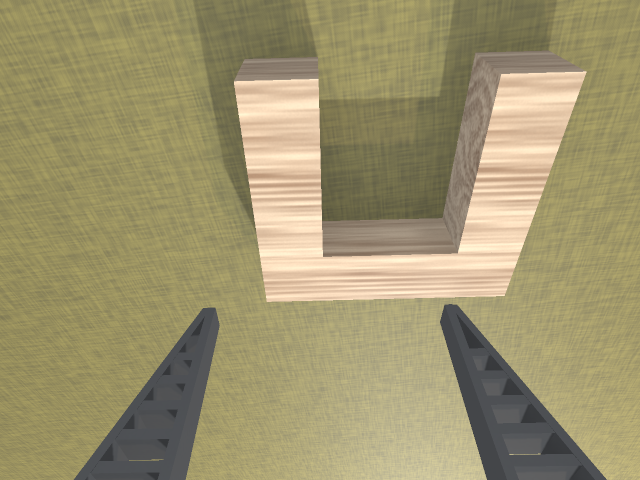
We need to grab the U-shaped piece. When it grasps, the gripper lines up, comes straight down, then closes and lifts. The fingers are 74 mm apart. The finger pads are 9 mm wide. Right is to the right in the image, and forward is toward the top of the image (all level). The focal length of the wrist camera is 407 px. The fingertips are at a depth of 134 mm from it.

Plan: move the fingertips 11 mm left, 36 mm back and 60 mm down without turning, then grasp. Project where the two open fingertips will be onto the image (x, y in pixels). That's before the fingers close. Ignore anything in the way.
(228, 272) and (376, 270)

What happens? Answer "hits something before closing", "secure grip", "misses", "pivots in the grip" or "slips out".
hits something before closing
